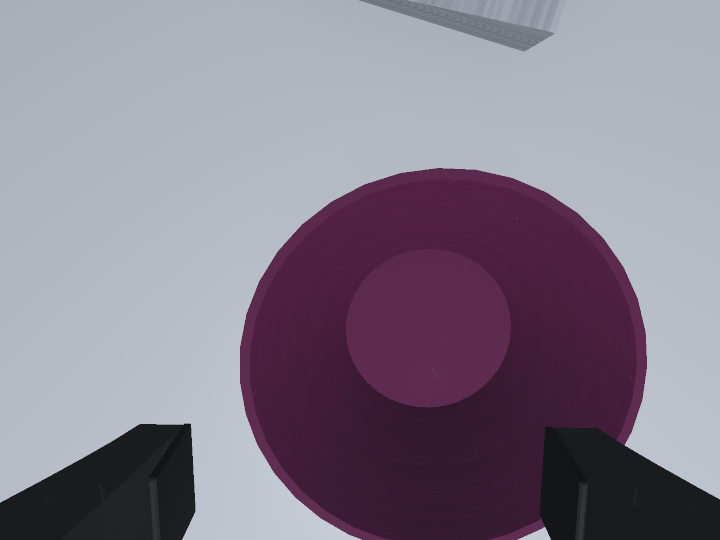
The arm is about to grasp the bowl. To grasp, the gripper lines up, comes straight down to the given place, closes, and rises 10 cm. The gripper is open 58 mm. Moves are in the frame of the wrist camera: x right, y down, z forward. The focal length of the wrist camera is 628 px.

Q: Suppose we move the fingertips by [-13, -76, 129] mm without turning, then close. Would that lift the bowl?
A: No

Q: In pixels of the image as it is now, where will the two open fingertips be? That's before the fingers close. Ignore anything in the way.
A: [250, 154] and [405, 155]

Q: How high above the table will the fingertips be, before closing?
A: 24 mm

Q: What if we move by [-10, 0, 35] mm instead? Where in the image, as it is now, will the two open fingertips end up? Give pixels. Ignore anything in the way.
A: [191, 417] and [451, 420]

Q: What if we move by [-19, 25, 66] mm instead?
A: [187, 483] and [400, 485]

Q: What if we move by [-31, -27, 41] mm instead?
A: [106, 296] and [356, 297]

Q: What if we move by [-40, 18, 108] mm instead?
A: [159, 419] and [330, 421]
